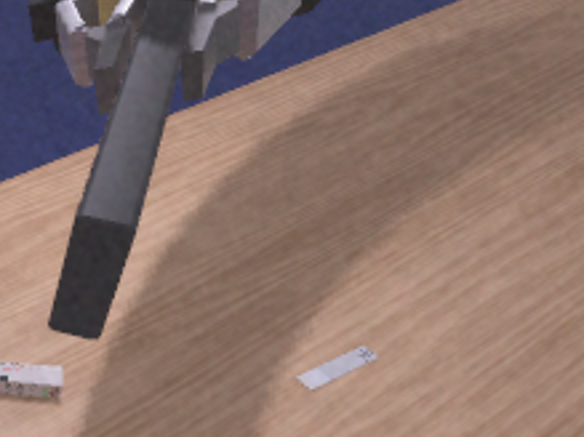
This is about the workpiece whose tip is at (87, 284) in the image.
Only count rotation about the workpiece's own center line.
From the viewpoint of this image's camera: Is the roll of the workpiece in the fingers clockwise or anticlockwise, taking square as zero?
clockwise
